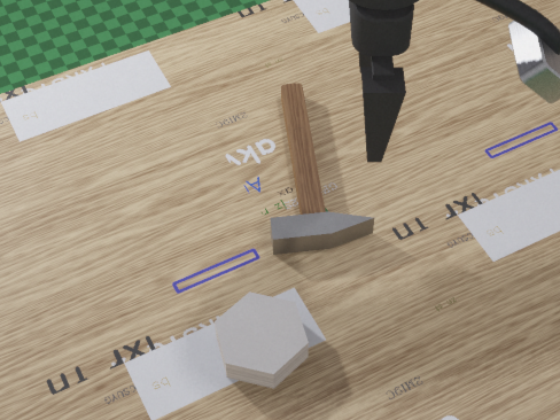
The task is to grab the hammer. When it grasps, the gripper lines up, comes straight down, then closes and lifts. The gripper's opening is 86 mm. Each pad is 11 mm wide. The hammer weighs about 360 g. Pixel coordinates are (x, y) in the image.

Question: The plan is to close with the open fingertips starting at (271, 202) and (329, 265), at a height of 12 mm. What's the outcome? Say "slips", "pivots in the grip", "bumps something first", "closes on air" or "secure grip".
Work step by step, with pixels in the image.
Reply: Way in: clear.
The fingers overlap it by 12 mm from their tips.
Width at the pads: 34 mm
Once gripped, the pads press on it about 5° from head-on.
Weight: about 360 g
Center of mass: (311, 223), 16 mm horizontally from the middle of where it's gripped
The pads can hold that.
Answer: secure grip
